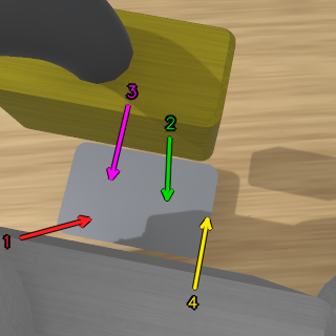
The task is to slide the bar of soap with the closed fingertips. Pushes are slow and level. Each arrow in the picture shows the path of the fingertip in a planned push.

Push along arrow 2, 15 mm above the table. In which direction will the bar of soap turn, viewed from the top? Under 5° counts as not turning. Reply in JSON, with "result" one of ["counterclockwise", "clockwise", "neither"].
{"result": "clockwise"}
